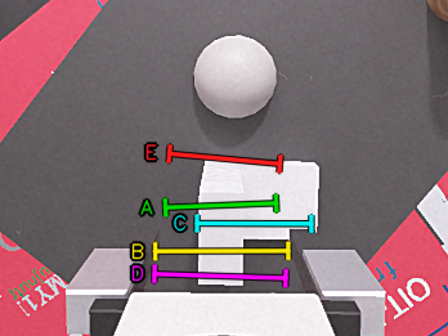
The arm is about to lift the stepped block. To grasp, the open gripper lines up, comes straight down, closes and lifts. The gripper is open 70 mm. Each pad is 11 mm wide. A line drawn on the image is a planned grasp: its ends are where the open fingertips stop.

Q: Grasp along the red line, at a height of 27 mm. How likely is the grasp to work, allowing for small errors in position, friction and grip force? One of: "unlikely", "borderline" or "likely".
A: unlikely
